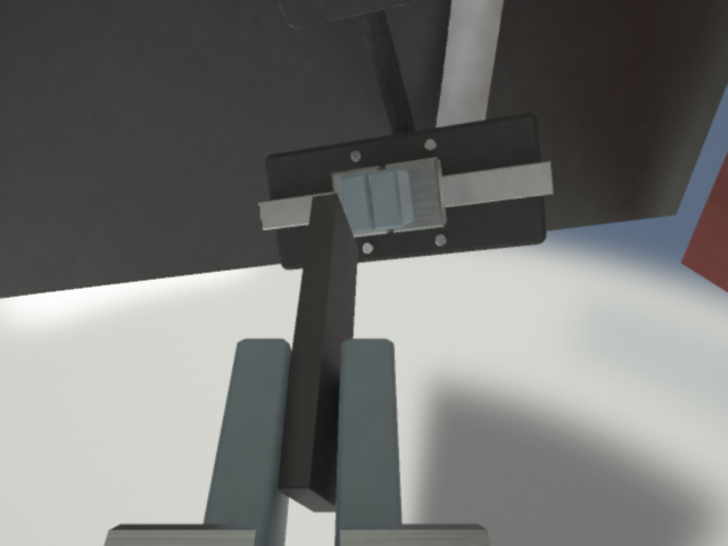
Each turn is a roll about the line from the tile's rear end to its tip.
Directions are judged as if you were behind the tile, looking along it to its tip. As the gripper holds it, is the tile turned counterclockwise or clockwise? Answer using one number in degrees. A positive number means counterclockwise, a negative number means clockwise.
13
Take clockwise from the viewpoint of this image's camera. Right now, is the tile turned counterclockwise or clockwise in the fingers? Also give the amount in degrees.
13° counterclockwise
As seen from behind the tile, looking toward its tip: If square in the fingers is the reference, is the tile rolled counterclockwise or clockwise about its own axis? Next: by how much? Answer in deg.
13° counterclockwise
